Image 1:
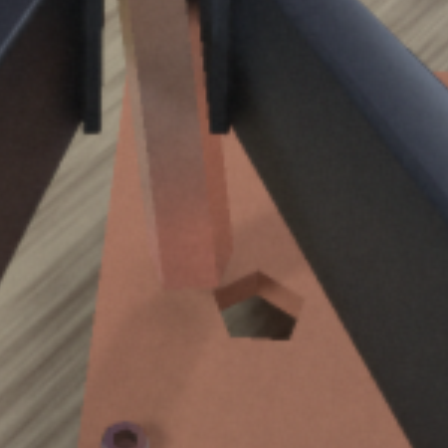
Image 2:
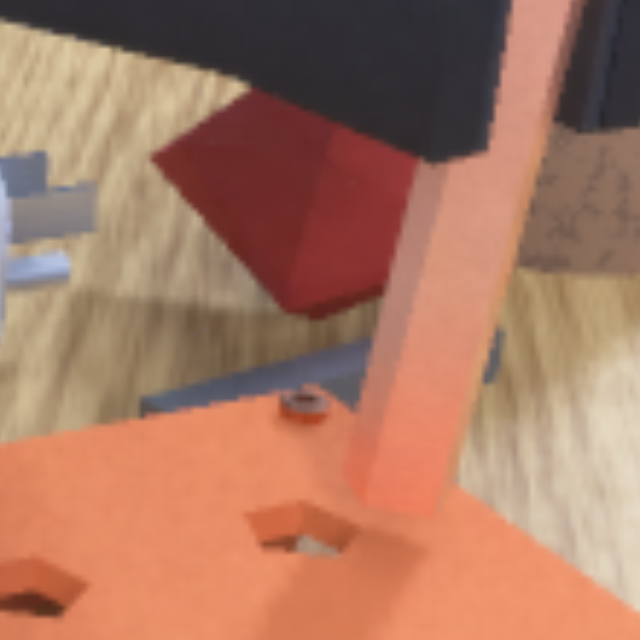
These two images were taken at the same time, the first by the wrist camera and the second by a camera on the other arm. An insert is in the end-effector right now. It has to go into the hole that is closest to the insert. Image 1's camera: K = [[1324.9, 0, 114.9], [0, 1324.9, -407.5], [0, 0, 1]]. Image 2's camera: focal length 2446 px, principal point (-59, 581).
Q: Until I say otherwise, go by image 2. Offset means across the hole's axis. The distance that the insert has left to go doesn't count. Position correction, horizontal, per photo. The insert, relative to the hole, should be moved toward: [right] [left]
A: Left

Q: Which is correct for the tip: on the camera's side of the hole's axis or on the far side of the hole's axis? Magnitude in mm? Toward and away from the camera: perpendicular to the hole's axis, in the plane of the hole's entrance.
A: Far side, 3.3 mm

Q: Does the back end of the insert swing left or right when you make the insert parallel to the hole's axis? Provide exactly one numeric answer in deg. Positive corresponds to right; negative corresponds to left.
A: -5

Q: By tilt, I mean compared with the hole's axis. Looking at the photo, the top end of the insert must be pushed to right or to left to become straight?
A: left

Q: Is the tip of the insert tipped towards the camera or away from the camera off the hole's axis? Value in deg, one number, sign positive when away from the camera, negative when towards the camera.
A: -4
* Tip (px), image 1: (191, 261)
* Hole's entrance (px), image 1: (258, 307)
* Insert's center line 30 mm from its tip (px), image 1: (167, 61)
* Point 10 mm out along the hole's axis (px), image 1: (261, 242)
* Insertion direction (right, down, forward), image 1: [-0.01, 0.97, 0.26]
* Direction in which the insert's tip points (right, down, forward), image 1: [0.11, 0.96, 0.24]
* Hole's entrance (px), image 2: (301, 529)
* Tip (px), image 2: (396, 492)
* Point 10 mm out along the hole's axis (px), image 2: (313, 440)
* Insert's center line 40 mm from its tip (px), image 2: (496, 107)
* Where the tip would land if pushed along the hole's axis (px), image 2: (390, 526)
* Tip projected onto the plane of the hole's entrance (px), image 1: (190, 285)

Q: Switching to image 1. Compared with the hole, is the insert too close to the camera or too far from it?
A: Too far

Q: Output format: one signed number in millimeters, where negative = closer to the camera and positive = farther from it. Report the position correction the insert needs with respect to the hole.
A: -2.7

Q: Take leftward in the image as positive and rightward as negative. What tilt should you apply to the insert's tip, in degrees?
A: 7°

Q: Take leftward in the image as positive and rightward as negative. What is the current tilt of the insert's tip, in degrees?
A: -7°
